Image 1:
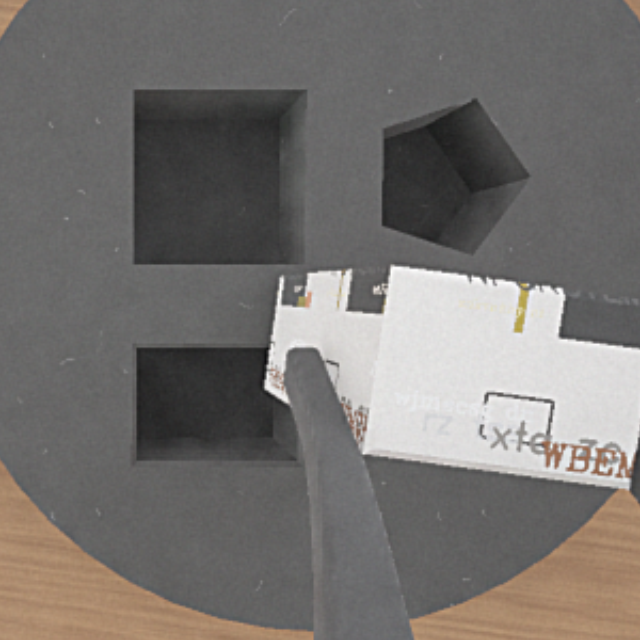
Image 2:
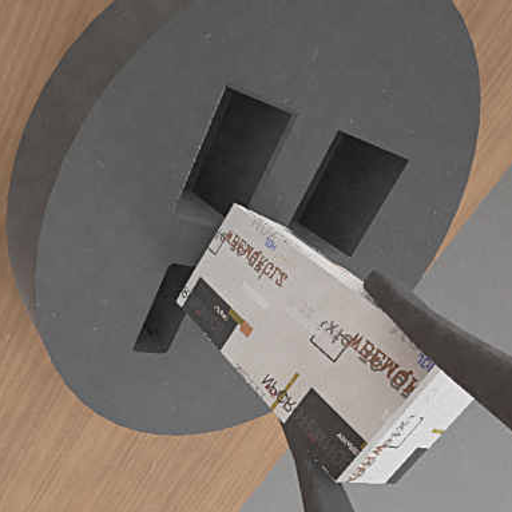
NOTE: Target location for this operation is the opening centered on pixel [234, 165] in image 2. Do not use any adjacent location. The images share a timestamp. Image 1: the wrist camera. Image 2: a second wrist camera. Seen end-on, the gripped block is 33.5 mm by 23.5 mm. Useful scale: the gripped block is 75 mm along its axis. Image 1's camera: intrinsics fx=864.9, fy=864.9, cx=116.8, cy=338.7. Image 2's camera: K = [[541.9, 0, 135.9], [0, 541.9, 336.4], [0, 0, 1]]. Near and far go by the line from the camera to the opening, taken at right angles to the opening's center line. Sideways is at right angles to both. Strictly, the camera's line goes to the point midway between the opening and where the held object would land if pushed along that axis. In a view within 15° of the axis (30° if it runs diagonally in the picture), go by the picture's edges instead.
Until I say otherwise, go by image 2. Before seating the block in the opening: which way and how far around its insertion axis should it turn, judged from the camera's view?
counterclockwise 7.7°

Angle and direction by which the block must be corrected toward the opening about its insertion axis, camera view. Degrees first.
7.7° counterclockwise

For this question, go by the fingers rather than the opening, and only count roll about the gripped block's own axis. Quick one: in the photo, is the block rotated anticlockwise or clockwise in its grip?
It's rotated clockwise in its grip.

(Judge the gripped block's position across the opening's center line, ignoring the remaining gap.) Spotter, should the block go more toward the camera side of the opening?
Yes

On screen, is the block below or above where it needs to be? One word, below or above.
below

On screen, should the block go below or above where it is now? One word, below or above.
above

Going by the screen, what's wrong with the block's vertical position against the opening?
It's low
